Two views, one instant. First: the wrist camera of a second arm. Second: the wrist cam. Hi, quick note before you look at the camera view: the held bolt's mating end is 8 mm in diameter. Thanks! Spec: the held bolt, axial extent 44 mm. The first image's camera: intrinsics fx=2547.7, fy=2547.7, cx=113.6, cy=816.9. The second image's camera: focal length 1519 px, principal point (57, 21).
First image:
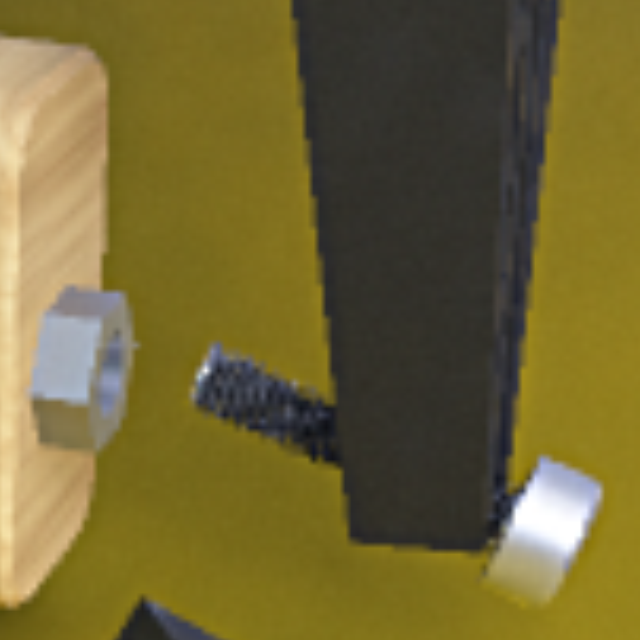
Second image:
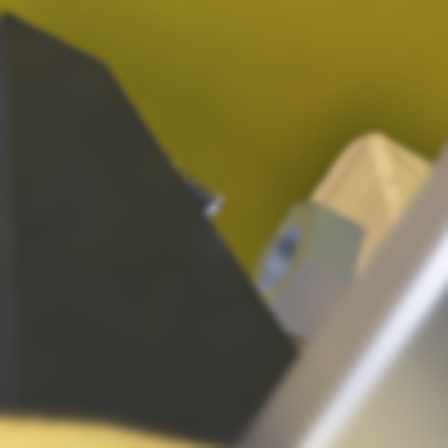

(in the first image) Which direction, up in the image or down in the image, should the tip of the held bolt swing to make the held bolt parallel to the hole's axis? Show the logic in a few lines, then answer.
Tip at (202, 374)
30 mm back along its center line: (452, 492)
If it were straight, that would be at (474, 415)
The difference has a component of 79.7 px down in the image
At about 9.45 px/mm, that's 79.7 / 9.45 = 8.4 mm
Its rear end leans asin(8.4 / 30) = 16° that way, so its tip points up in the image
Final answer: down
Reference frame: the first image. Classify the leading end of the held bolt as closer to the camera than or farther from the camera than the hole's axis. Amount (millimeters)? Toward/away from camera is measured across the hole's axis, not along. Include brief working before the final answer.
The first image: tip at (202, 374), hole at (111, 374)
The second image: tip at (207, 224), hole at (280, 258)
Let g be the gap along the axis, d the offset away from the first image's camera, and s the offset downward in the first image
s ≈ -1.5 mm
In the first image it looks 9.8 mm out along the axis: 0.96 g + 0.26 d = 9.8
In the second image it looks 0.6 mm across the axis (down is positive): 0.71 d - 0.71 s = 0.6
Solving: g = 10.4 mm, d = -0.7 mm
Final answer: closer, 0.7 mm
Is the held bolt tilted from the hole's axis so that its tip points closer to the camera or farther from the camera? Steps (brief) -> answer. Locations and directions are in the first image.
If it were straight, the held bolt would be seen about 77° from end-on
It's seen about 85° from end-on
Its rear end leans 85 - 77 = 8° farther from the camera, so its tip points closer to the camera
Final answer: closer
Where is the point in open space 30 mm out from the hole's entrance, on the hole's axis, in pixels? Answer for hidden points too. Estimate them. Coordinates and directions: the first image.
(377, 415)
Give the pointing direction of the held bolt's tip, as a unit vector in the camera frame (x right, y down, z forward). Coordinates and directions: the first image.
[-0.90, -0.43, 0.05]
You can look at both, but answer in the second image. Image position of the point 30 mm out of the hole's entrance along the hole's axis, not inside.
(66, 140)
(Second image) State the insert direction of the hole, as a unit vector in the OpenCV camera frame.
[0.87, 0.49, 0.08]
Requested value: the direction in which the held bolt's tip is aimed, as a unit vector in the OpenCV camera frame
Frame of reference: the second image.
[0.81, 0.55, -0.23]
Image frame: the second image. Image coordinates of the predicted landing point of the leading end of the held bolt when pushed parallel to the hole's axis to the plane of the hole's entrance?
(280, 264)
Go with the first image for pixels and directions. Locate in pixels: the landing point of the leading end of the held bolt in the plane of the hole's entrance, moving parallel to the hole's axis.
(112, 360)
